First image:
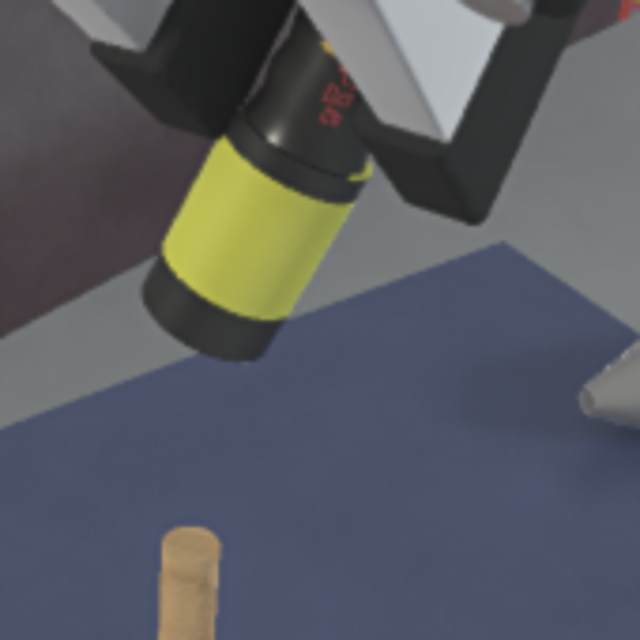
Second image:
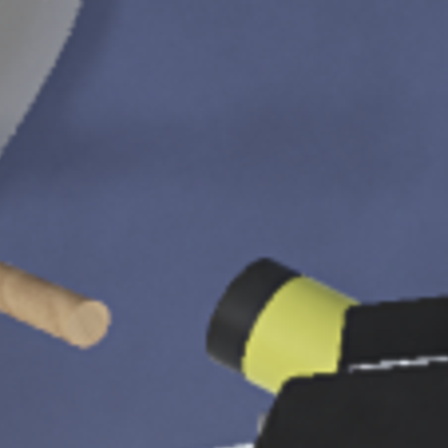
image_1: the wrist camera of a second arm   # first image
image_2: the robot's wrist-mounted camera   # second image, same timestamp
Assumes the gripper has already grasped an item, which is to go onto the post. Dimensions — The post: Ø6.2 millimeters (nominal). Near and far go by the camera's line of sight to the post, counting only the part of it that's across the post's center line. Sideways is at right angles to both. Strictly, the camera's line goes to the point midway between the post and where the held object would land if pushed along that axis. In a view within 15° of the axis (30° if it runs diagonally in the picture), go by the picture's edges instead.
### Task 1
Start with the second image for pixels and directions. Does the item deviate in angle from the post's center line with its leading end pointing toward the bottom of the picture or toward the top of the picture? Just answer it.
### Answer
Up
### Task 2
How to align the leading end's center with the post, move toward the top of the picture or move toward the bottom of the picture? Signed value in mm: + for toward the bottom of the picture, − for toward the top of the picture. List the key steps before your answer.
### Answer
Leading end at [241, 309], post at [88, 323]
Gap along the axis ≈ 22.3 mm
Pushed straight on, it lands at [130, 265]
Its miss has a component of 70.0 px toward the top of the picture
Scale that way ≈ 7.71 px/mm
Offset = 70.0 / 7.71 = 9.1 mm
Final answer: +9.1
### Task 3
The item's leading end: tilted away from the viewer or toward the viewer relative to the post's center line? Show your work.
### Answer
If it were straight, the item would be seen about 44° from end-on
It's seen about 66° from end-on
Its rear end leans 66 - 44 = 22° away from the viewer, so its leading end points toward the viewer
Final answer: Toward
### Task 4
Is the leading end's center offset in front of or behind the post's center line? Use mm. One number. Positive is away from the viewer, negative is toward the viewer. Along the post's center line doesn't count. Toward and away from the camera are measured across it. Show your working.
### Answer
The second image: leading end at [241, 309], post at [88, 323]
The first image: leading end at [204, 318], post at [191, 544]
Let g be the gap along the axis, d the offset away from the second image's camera, and s the offset downward in the second image
s ≈ -9.1 mm
In the second image it looks 15.5 mm out along the axis: 0.63 g + 0.77 d + 0.02 s = 15.5
In the first image it looks 0.2 mm across the axis (right is positive): 0.98 d + 0.19 s = 0.2
Solving: g = 22.5 mm, d = 2.0 mm
Final answer: +2.0
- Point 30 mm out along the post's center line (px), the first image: [202, 296]
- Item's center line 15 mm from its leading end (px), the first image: [269, 200]
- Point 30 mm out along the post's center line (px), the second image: [240, 389]
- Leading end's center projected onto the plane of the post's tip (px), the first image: [195, 492]
